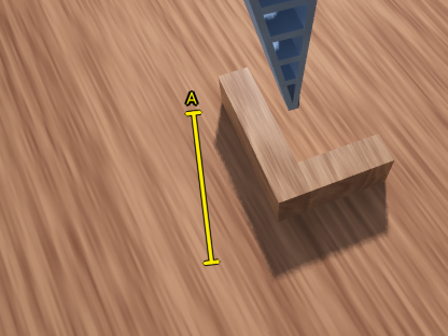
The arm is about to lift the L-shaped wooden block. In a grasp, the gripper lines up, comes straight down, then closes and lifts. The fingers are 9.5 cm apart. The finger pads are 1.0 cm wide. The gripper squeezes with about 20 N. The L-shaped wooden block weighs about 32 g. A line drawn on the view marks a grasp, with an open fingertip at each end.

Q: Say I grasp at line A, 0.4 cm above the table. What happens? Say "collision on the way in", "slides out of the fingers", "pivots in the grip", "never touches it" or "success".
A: never touches it
